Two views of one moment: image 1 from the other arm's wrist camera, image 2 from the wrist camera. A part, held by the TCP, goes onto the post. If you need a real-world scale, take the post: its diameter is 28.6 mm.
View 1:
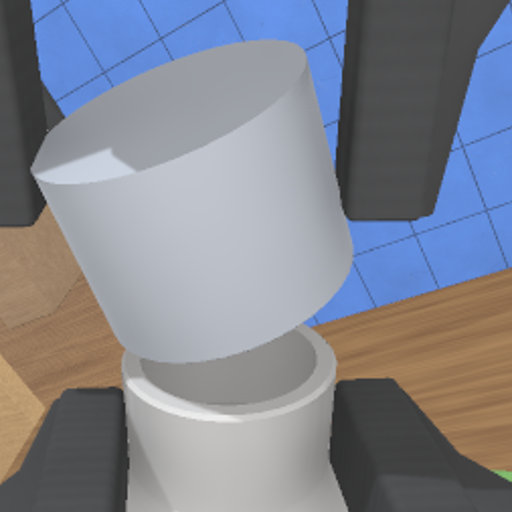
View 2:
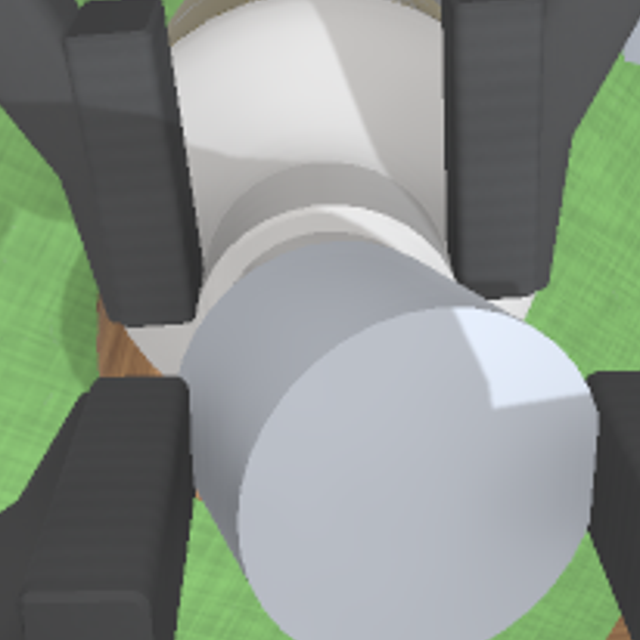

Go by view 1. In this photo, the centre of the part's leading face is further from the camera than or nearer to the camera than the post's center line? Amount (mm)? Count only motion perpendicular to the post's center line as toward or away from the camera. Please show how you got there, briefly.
View 1: leading end at (228, 282), post at (227, 355)
View 2: leading end at (332, 399), post at (330, 336)
Let g be the gap along the axis, d the offset away from view 1's camera, and s the offset to the right in view 1
s ≈ 0.1 mm
In view 1 it looks 9.4 mm out along the axis: 0.86 g + 0.51 d = 9.4
In view 2 it looks 6.2 mm out along the axis: 0.41 g + 0.91 d - 0.06 s = 6.2
Solving: g = 9.4 mm, d = 2.6 mm
Answer: Further, 2.6 mm

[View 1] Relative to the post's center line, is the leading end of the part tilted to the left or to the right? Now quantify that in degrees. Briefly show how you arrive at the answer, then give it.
Leading end at (228, 282)
20 mm back along its center line: (174, 137)
If it were straight, that would be at (228, 121)
The difference has a component of 53.9 px to the left
At about 8.82 px/mm, that's 53.9 / 8.82 = 6.1 mm
Its tail end leans asin(6.1 / 20) = 18° that way, so its leading end points to the right
Answer: Right, 18 degrees

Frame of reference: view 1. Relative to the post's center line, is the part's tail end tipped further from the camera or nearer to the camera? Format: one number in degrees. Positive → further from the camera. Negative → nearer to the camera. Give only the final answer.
-6
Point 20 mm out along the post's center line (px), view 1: (227, 209)
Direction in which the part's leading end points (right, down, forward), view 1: [0.34, 0.72, 0.60]
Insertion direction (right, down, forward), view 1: [0.04, 0.82, 0.57]
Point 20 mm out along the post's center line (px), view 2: (336, 427)
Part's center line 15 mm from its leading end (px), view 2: (389, 456)
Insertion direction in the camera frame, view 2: [-0.02, -0.46, 0.89]
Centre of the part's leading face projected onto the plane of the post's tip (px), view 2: (329, 359)
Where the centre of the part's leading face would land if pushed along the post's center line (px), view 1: (228, 345)

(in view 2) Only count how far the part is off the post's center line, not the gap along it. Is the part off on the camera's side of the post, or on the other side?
the other side

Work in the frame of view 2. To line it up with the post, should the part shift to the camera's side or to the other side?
the camera's side
